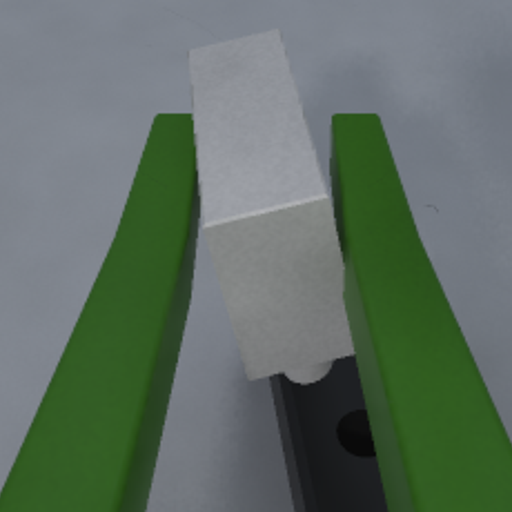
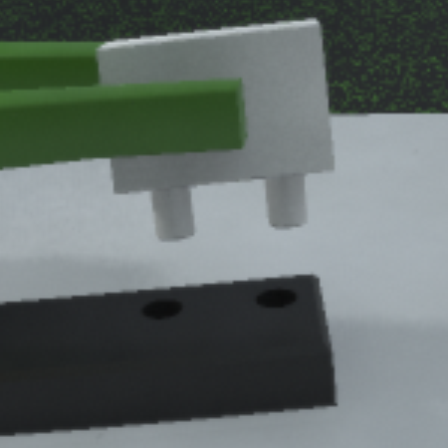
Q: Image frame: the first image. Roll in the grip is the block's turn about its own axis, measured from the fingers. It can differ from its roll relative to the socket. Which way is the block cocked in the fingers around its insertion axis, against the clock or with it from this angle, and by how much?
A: Against the clock, 7°
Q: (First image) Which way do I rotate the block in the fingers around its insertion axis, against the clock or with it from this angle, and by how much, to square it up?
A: With the clock, 7°
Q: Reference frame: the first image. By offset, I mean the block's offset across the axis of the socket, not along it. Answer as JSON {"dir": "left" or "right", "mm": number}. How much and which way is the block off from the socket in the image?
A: {"dir": "left", "mm": 9}
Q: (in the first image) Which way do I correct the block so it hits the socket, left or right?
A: right
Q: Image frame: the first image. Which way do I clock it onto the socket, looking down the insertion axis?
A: Counterclockwise
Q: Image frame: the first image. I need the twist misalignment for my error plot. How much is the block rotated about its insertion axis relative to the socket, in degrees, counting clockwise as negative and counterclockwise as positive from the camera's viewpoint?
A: -2°
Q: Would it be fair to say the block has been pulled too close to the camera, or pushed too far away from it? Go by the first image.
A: pushed
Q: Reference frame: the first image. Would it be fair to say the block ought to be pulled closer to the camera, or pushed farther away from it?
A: pulled
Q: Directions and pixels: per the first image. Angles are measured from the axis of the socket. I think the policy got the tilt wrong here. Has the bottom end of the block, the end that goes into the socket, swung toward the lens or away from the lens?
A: away
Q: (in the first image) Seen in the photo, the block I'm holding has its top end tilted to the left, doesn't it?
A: Yes
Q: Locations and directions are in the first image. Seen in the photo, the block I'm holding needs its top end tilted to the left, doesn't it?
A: No
